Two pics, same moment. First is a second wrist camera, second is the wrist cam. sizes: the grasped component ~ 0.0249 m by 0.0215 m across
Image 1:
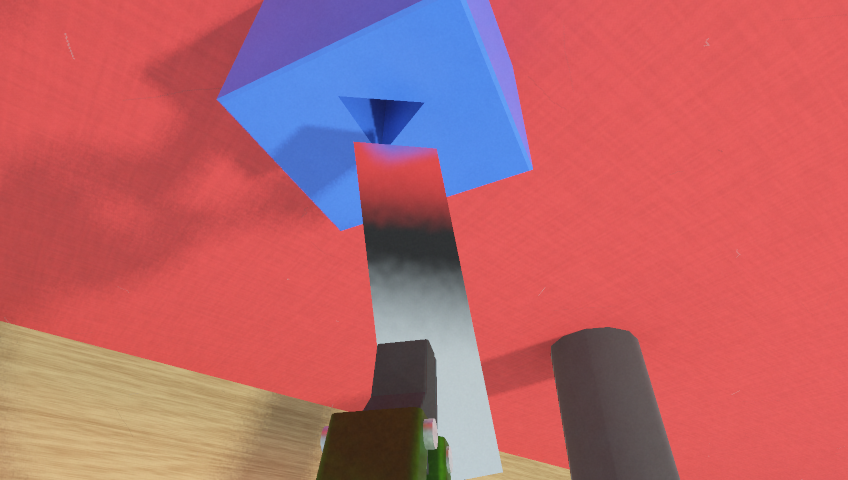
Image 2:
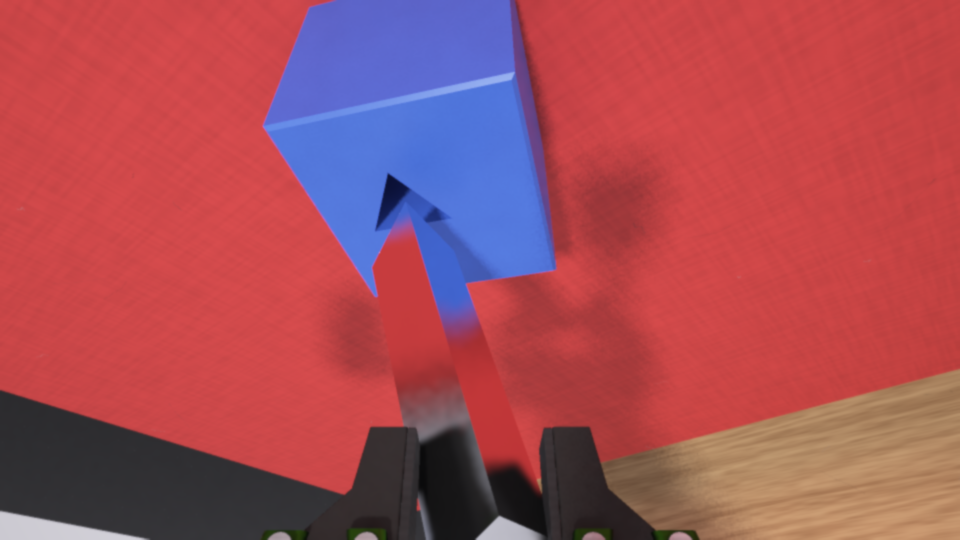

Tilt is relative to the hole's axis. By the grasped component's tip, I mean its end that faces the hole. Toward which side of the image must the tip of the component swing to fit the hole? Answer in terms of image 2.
Right

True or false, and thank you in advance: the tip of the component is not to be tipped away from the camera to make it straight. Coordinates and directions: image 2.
True

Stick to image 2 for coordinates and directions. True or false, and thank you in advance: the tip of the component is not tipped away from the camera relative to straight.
False

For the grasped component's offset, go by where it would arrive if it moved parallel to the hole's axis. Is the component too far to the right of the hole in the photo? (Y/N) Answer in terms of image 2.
Y

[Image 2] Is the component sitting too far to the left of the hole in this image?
No

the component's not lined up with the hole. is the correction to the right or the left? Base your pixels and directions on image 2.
to the left

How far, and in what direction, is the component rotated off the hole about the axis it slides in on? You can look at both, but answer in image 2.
13.5 degrees clockwise

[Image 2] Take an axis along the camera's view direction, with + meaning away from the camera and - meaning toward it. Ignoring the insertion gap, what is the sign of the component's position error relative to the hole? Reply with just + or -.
-
